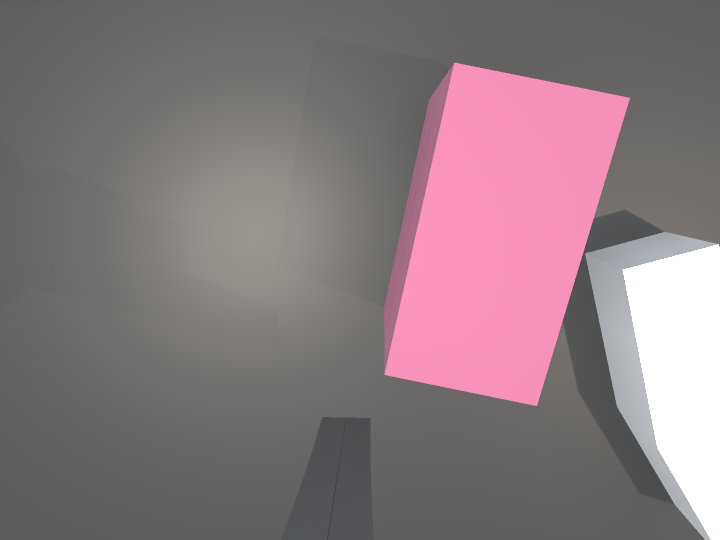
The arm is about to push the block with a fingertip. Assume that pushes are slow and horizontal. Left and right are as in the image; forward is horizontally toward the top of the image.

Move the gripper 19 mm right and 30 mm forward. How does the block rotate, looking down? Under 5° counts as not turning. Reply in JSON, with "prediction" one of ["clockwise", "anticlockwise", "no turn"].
{"prediction": "no turn"}

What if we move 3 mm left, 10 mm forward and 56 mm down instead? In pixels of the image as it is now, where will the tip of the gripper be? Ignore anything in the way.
(348, 335)

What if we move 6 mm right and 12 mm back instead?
(368, 473)
